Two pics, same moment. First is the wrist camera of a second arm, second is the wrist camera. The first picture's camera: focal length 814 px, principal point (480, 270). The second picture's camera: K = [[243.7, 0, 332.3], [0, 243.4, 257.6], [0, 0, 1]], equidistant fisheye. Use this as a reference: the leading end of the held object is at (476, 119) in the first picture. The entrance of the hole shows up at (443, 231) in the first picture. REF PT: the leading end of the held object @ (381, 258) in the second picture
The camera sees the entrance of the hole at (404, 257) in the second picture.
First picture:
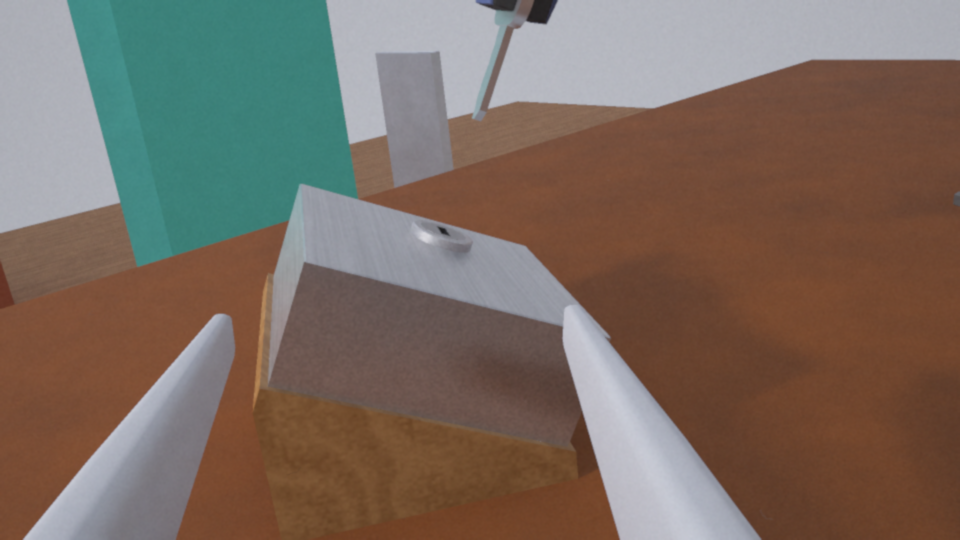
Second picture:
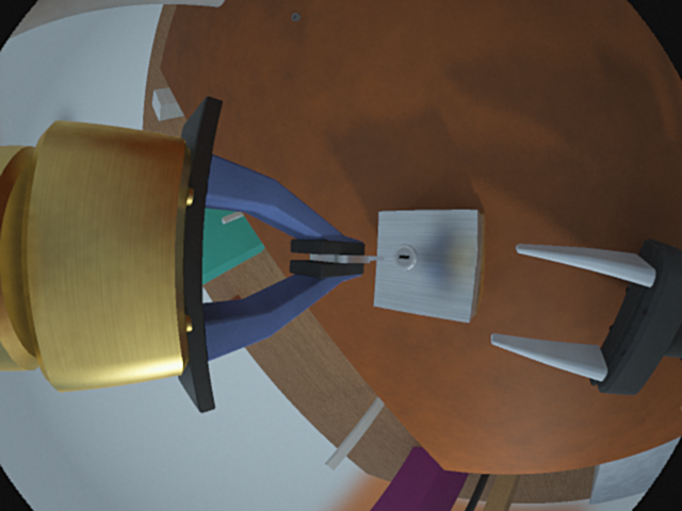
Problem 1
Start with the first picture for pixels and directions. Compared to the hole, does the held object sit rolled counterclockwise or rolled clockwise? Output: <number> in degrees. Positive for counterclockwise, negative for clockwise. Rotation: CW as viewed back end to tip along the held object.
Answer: 0.0
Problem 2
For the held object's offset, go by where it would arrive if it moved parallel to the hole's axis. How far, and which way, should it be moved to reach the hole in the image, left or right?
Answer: 1 mm right
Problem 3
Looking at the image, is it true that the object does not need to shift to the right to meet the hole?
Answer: No
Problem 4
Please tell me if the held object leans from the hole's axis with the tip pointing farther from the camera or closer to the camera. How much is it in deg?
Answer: 2.3 deg closer
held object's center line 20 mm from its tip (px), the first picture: (498, 52)
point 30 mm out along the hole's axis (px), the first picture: (475, 135)
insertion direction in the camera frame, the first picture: [-0.32, 0.92, 0.24]
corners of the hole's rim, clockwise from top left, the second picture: (398, 254), (409, 255), (409, 259), (398, 258)
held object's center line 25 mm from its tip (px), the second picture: (357, 257)
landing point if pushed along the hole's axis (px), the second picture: (402, 258)
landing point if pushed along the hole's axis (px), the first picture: (440, 229)
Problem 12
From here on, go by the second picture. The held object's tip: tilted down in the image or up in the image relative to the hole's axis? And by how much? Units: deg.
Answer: 0.6 deg down
